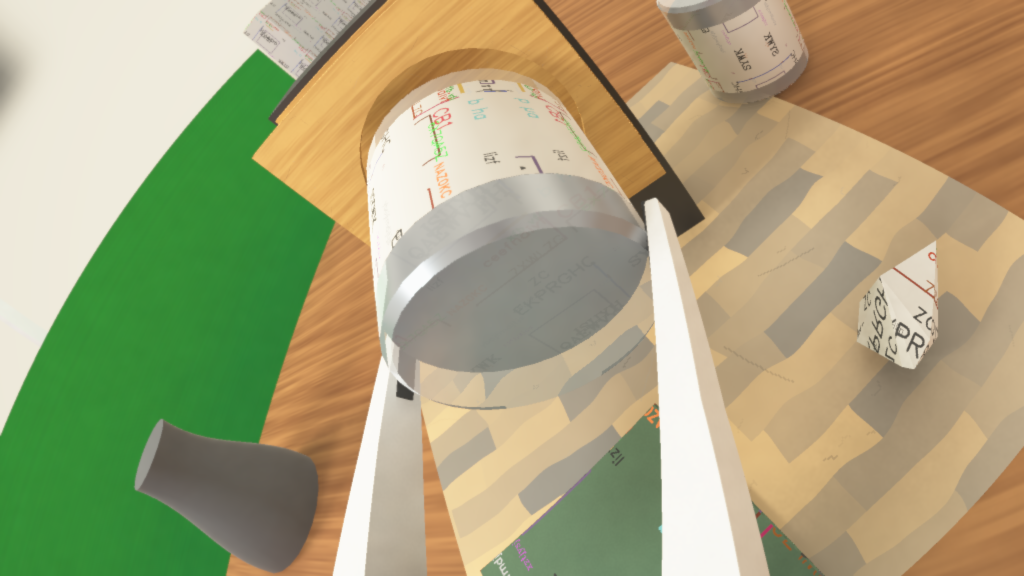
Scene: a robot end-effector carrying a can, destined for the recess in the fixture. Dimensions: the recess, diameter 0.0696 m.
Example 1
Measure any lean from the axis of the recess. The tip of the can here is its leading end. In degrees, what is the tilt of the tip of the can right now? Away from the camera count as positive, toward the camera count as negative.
-5.2°
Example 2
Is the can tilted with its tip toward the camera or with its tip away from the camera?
It's tilted 5.2° with its tip toward the camera.
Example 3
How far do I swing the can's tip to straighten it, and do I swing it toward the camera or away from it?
5.2°, away from the camera
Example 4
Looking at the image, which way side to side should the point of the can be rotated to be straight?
Right
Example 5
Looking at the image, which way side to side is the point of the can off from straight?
Left
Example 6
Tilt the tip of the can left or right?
Right
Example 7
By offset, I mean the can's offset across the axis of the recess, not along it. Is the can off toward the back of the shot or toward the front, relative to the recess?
Toward the front
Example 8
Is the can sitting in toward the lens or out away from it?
in
